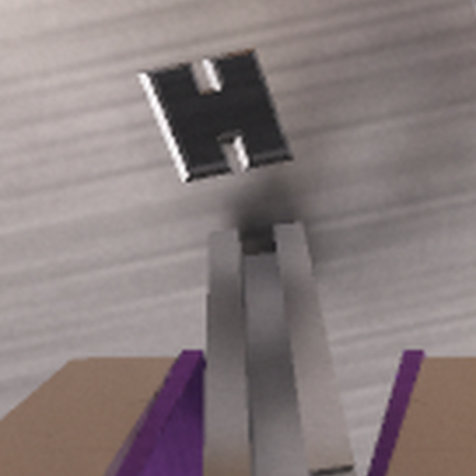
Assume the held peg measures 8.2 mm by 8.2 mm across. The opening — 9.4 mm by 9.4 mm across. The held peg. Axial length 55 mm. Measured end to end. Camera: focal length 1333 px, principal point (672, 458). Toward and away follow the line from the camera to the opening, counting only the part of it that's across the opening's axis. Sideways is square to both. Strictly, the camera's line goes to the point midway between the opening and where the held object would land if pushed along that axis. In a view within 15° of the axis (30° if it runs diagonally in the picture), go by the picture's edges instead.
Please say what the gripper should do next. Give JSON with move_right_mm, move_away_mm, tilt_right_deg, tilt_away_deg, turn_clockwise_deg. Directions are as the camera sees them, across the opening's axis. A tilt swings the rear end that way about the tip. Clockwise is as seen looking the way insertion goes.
{"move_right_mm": -8.7, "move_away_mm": -10.6, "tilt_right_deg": -6, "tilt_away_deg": 13, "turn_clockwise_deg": -10}
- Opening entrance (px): (218, 117)
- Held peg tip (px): (263, 269)
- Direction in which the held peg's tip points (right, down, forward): [-0.30, -0.40, 0.87]
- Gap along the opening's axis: 2.9 mm
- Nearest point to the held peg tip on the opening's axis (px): (212, 128)
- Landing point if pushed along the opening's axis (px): (267, 256)
